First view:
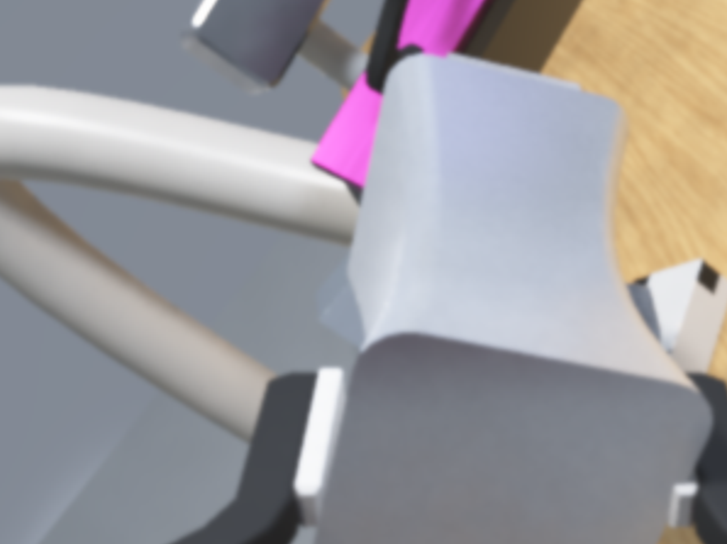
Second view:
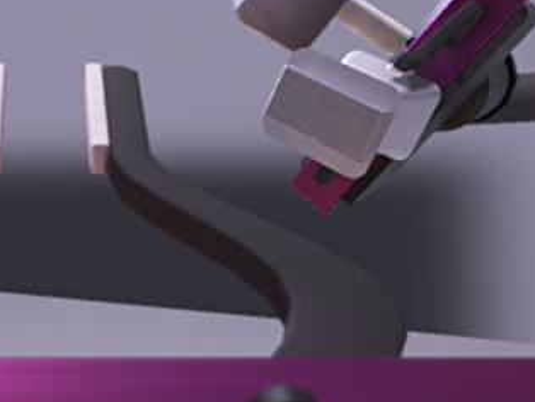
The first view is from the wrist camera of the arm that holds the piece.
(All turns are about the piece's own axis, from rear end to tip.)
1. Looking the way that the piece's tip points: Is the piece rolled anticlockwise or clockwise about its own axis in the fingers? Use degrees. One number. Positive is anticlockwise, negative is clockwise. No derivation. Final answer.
-15
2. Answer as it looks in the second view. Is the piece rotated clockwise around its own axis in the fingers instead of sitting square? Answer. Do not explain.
no
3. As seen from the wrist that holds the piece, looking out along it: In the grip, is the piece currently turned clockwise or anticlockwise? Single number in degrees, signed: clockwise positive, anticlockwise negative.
15
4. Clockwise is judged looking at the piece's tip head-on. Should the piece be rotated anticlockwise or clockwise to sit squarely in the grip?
clockwise
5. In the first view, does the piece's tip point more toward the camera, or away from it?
away
